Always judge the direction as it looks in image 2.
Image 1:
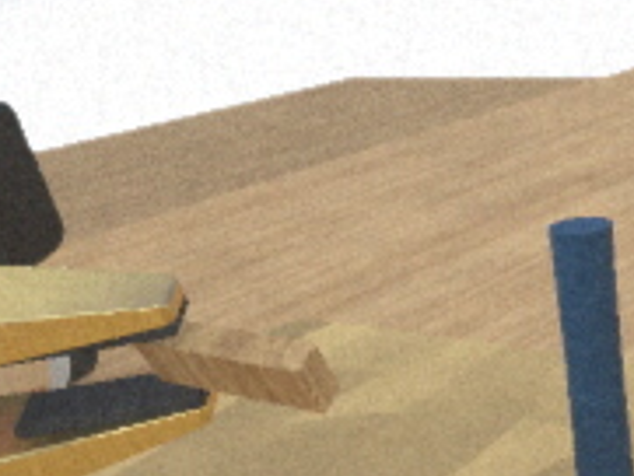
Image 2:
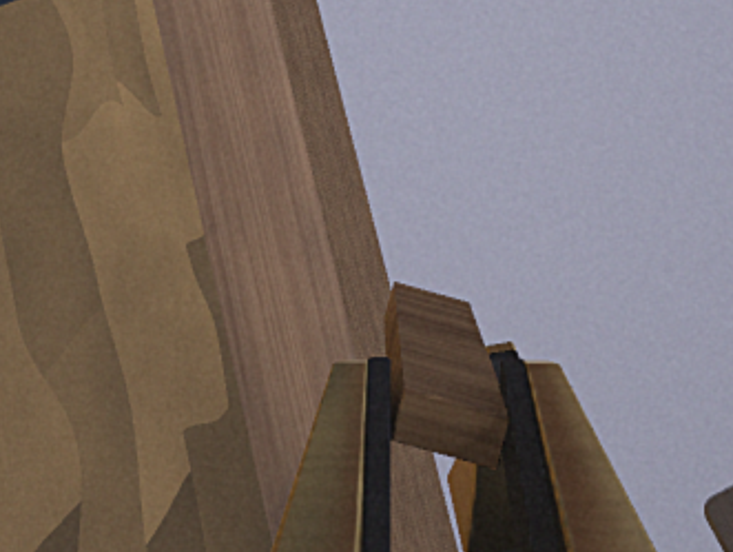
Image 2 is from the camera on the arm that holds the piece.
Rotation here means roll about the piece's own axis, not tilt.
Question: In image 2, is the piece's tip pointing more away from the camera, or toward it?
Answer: away

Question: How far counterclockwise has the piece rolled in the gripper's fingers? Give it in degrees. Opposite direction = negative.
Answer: -15.5

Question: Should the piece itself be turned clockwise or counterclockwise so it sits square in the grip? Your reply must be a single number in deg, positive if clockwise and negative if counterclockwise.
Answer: -15.5
